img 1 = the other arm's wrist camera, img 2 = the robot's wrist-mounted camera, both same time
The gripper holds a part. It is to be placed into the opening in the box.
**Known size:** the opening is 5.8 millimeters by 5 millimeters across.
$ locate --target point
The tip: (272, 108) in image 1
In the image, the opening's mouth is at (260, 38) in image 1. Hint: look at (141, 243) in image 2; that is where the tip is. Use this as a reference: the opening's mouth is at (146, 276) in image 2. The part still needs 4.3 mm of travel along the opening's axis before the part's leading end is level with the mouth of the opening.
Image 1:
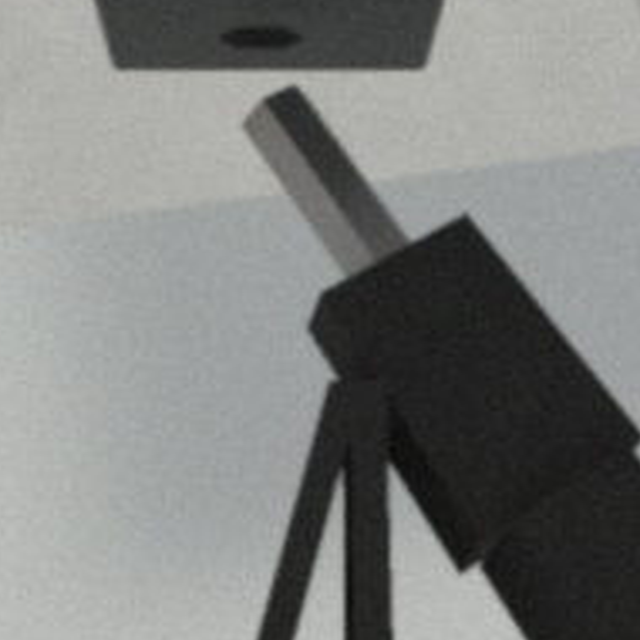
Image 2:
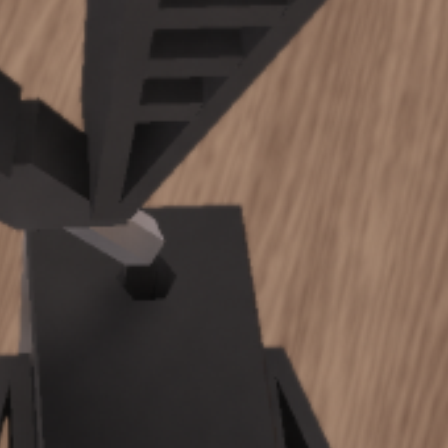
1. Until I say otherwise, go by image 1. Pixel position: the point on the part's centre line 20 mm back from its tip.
(456, 369)

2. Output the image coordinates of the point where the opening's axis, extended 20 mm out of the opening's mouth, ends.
(260, 359)

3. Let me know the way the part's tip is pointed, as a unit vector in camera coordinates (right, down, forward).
[-0.54, -0.70, 0.46]

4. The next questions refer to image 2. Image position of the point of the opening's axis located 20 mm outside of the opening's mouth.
(167, 155)

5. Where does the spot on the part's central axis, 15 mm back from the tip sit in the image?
(61, 193)

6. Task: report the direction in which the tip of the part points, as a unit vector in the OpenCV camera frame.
[0.55, 0.31, 0.77]

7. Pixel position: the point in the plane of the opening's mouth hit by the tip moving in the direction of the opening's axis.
(137, 266)

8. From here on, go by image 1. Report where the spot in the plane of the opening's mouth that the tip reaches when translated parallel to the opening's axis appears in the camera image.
(272, 43)

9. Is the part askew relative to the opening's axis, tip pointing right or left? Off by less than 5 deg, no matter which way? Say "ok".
left

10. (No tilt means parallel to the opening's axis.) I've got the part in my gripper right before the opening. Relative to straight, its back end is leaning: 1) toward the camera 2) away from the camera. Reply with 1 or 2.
1

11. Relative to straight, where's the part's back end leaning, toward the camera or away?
It's leaning toward the camera.

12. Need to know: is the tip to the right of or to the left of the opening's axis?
right

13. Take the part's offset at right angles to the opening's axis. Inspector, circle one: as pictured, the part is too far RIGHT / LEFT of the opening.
Right

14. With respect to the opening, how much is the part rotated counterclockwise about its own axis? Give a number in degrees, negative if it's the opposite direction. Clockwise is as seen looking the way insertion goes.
-14.1

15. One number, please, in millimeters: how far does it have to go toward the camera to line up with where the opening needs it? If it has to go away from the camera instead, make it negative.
+1.1 mm

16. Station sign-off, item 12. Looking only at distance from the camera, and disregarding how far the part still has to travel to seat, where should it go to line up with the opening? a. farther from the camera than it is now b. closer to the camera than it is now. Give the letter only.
b

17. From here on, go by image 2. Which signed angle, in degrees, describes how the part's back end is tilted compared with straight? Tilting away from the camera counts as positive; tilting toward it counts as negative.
-18.7°

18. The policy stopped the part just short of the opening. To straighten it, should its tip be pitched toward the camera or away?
Its tip should be pitched toward the camera.
